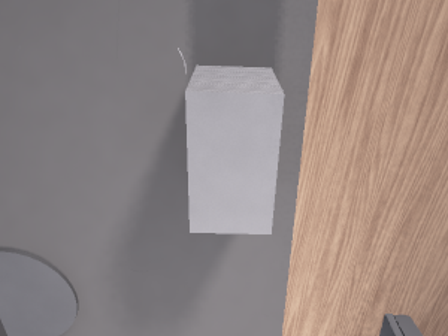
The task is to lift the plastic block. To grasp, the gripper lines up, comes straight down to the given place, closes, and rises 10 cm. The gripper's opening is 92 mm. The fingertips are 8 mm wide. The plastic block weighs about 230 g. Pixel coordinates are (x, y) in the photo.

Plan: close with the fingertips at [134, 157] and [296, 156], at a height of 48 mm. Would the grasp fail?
No.
